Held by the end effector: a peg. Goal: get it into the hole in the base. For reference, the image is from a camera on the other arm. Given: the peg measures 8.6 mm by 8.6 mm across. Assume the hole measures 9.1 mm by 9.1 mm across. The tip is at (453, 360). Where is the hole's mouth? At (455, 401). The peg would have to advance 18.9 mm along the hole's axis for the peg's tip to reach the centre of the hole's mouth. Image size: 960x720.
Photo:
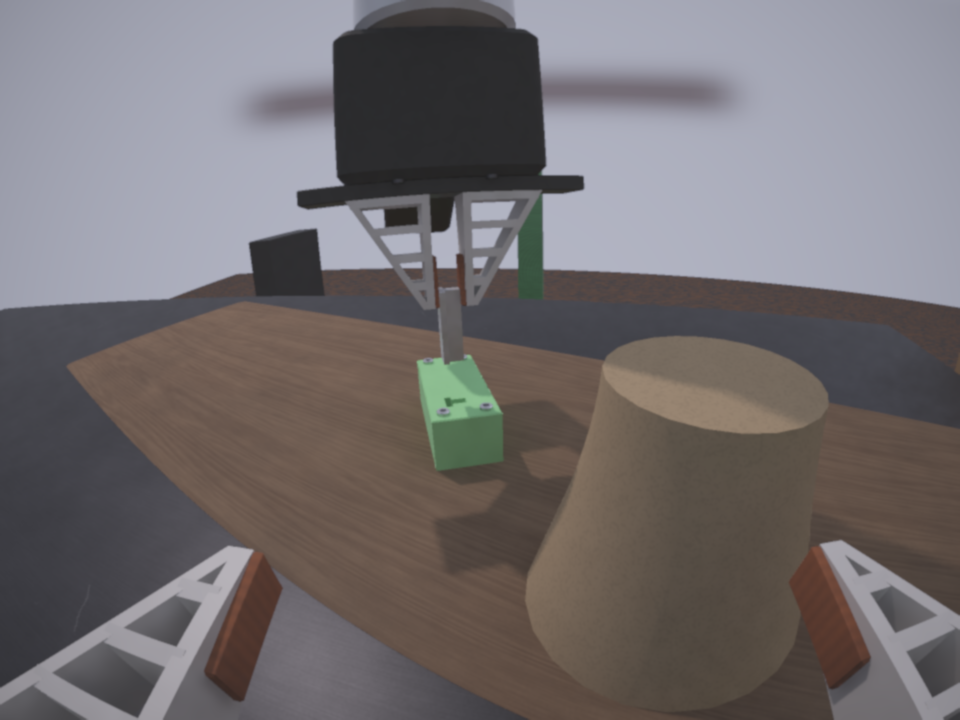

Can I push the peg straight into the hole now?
Yes. It's lined up and straight, so slide it straight in.
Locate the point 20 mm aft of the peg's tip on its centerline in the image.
(449, 314)
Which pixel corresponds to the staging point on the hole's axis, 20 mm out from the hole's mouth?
(452, 357)
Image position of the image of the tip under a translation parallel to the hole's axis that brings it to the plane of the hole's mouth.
(455, 401)
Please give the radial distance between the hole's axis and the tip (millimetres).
0.2
